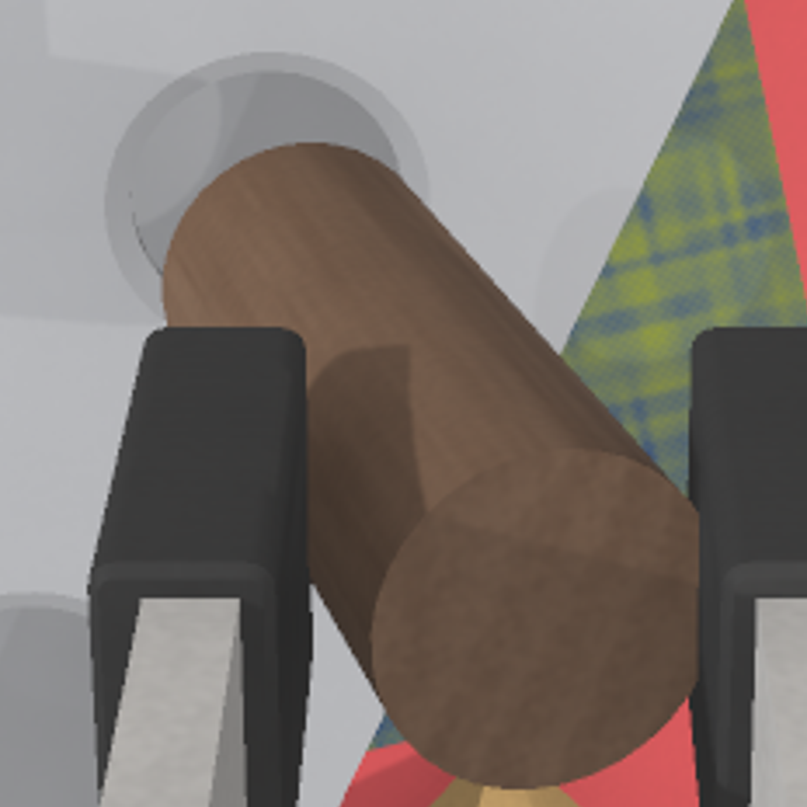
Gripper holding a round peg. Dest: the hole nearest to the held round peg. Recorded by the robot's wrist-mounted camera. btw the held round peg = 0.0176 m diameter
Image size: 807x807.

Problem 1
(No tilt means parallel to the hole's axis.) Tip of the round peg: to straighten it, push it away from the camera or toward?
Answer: Toward

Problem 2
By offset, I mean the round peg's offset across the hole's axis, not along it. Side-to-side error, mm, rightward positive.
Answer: 2 mm

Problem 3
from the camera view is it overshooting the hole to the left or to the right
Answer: to the right

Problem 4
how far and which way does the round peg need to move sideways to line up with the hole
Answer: 2 mm left

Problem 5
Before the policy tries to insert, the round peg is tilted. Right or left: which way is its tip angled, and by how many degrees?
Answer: Left, 12 degrees

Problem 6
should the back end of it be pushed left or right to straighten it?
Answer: left

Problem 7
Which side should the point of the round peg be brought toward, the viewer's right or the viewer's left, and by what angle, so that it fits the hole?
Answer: The viewer's right, 12°
